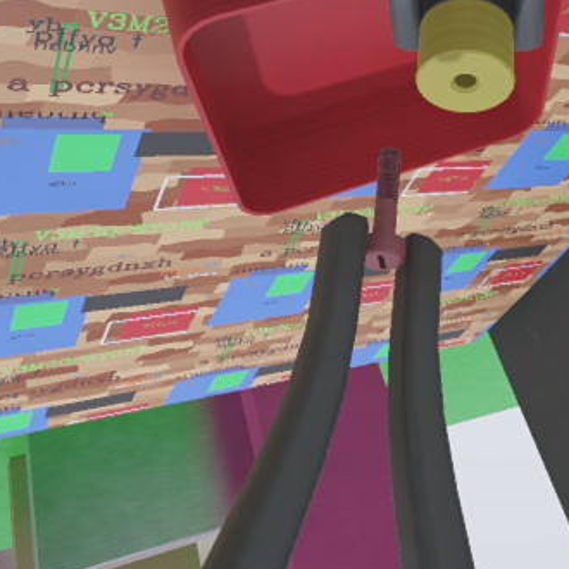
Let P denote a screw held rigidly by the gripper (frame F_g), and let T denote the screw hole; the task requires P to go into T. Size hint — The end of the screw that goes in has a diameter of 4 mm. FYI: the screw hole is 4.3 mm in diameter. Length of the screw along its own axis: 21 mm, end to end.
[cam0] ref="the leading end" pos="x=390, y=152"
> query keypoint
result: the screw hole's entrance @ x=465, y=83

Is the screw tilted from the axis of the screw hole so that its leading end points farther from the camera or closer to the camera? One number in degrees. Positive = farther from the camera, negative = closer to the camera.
-1

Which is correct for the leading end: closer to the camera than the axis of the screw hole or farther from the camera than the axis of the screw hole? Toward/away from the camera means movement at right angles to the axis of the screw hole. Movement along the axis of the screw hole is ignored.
Farther

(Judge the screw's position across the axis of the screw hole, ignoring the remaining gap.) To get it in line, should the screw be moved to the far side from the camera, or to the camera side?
To the camera side, 2.1 mm.

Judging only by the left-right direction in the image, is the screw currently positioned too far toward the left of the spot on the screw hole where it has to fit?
Yes
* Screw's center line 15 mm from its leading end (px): x=384, y=228
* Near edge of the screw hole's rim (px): x=466, y=76
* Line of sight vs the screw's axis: 57 degrees
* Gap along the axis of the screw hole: 15.2 mm
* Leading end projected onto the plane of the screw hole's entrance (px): x=396, y=86
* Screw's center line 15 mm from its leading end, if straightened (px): x=383, y=227
